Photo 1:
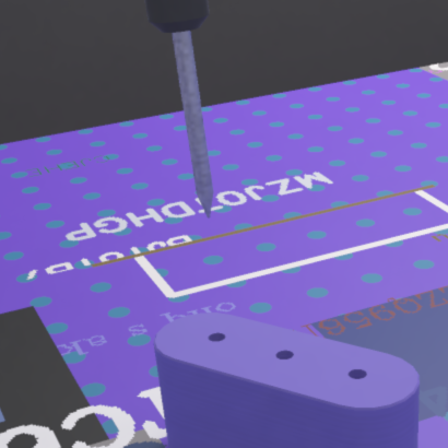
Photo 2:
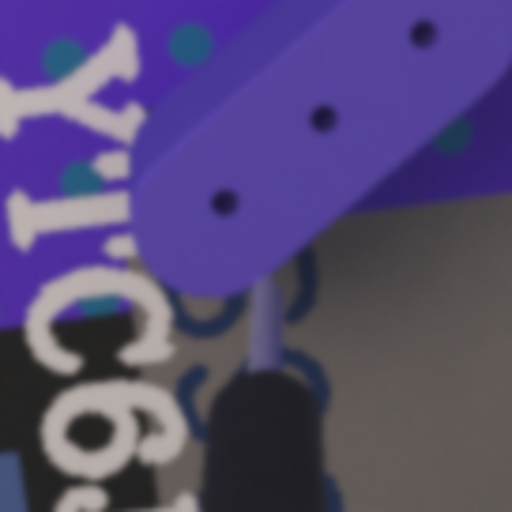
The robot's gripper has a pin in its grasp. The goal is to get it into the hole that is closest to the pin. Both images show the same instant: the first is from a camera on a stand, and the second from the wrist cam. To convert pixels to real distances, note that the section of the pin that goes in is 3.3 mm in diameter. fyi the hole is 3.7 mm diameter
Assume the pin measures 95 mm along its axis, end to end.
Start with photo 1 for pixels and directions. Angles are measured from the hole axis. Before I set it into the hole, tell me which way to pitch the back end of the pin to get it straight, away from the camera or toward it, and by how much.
Toward the camera by 4.7°
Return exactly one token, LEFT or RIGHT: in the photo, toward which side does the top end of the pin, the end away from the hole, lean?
LEFT
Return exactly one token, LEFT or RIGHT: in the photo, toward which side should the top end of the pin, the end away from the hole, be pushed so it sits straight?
RIGHT
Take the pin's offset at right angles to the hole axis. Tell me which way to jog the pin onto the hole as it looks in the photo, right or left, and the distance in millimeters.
Left, 0.8 millimeters
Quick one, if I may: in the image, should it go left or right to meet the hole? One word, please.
left
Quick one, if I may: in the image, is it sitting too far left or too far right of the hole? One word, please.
right
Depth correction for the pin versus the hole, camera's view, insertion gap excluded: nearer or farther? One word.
farther
